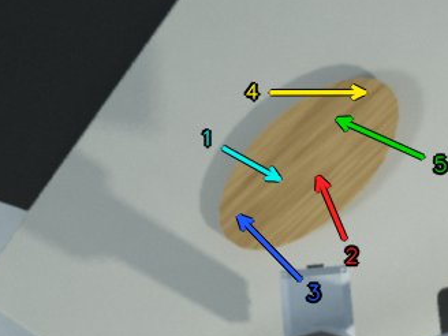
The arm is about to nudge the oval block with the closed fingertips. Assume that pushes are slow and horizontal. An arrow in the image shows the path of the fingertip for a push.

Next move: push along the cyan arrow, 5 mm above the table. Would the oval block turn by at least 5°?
Yes.
